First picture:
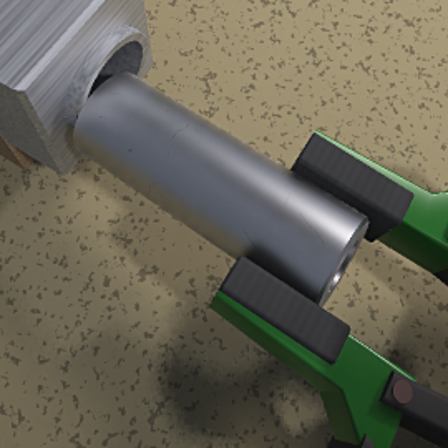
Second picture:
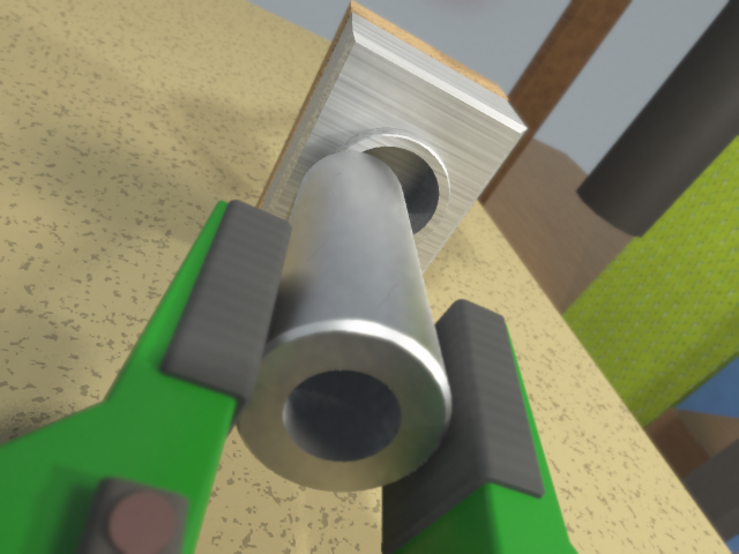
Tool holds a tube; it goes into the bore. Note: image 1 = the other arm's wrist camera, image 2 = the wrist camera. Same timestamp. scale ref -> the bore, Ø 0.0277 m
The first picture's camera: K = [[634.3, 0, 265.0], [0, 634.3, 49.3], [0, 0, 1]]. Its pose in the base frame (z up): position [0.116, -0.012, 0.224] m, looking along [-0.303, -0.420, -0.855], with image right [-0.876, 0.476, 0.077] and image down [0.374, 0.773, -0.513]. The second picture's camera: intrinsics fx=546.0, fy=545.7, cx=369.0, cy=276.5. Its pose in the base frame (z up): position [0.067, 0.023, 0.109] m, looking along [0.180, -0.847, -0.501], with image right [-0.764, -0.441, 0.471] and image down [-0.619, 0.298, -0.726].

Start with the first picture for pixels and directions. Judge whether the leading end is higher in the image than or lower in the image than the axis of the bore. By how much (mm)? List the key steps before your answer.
Leading end at (107, 113), bore at (115, 82)
Gap along the axis ≈ 2.3 mm
Pushed straight in, it lands at (101, 109)
Its miss has a component of 30.2 px down in the image
Scale that way ≈ 3.44 px/mm
Offset = 30.2 / 3.44 = 8.8 mm
Answer: lower, 8.8 mm

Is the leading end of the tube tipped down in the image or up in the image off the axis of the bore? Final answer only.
up

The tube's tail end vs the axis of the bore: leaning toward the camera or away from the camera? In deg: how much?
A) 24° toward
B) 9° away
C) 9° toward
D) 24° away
C
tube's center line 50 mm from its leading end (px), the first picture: (245, 202)
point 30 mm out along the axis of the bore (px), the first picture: (201, 131)
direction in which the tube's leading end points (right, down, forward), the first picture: [-0.83, -0.45, 0.35]
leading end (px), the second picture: (350, 204)
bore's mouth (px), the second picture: (385, 197)
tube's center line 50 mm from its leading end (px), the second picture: (347, 299)
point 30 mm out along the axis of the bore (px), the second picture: (393, 262)
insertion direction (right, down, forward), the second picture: [-0.03, -0.58, 0.81]
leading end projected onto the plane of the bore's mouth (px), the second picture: (350, 200)
